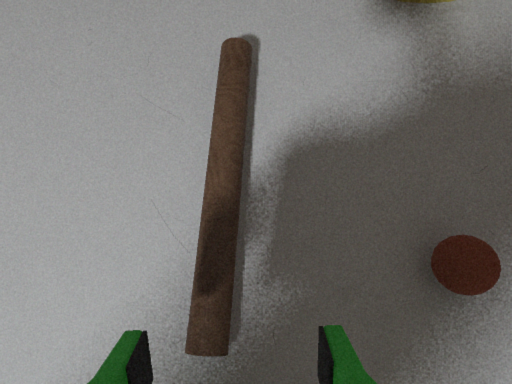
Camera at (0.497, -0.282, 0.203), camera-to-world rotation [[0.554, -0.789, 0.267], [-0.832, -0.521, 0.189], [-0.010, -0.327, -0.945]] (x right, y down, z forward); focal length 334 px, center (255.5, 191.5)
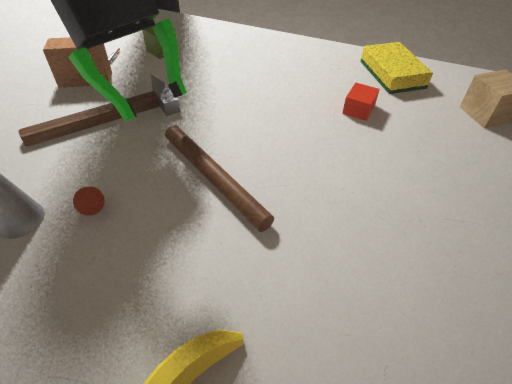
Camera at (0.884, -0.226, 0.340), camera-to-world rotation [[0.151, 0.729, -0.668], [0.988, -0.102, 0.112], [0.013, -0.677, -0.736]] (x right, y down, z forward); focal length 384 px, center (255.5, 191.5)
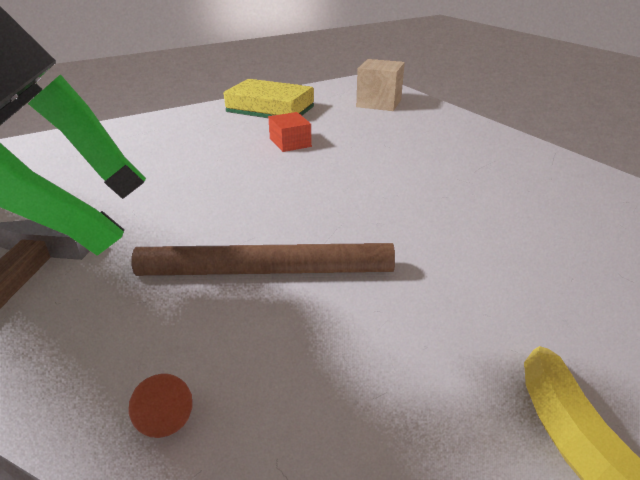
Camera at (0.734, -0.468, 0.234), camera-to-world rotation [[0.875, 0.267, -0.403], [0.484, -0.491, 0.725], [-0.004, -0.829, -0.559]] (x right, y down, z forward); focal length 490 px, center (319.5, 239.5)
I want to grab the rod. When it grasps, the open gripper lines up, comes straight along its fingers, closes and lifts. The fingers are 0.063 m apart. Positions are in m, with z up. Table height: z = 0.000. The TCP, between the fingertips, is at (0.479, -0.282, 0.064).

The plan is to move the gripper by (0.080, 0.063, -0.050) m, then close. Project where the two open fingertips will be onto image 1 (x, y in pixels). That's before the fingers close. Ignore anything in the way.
(180, 162) and (282, 160)

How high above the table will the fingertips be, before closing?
0.014 m

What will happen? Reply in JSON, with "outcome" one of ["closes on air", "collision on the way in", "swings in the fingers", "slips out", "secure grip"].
{"outcome": "secure grip"}
